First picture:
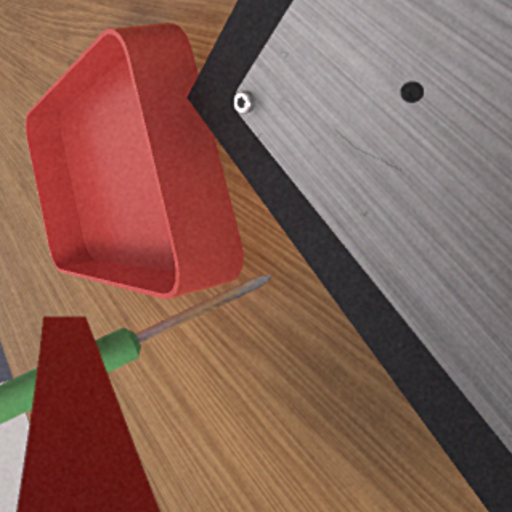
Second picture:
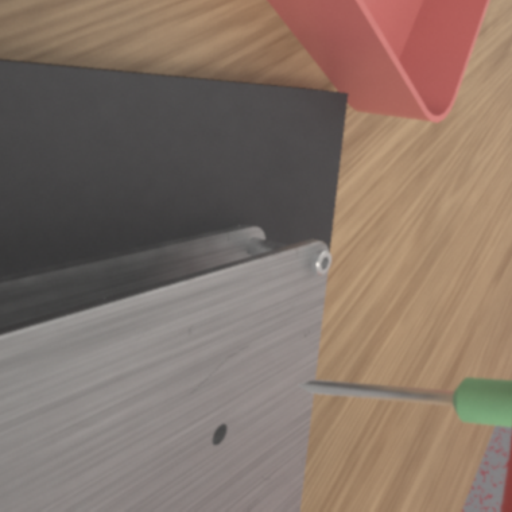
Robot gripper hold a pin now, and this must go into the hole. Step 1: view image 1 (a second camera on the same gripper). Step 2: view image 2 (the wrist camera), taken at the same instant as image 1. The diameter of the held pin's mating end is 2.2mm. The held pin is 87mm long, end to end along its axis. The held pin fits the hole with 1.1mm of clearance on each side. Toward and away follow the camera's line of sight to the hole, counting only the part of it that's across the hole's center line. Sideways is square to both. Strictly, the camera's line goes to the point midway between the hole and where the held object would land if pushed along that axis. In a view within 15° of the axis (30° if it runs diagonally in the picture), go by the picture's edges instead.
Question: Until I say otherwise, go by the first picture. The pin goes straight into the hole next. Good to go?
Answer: Not yet. Swing the pin's rear end 11° up in the image and 10° toward the camera, pivoting on its tip. Shift the pin 29.6 mm up in the image and 16.7 mm toward the camera. Then slide it straight in.
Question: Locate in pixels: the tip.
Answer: [271, 275]
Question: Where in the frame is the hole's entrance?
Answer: [411, 92]
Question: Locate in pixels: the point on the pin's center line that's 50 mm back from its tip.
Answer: [51, 380]
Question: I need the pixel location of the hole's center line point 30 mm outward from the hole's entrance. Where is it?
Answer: [292, 112]
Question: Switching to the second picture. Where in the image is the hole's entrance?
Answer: [219, 434]
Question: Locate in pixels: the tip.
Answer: [298, 385]
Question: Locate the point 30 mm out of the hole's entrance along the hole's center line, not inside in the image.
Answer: [335, 477]
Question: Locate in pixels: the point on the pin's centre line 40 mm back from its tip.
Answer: [510, 403]
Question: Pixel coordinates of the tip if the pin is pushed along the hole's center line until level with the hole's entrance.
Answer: [159, 340]
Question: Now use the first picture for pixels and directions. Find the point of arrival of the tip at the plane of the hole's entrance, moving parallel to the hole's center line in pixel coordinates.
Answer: [388, 243]
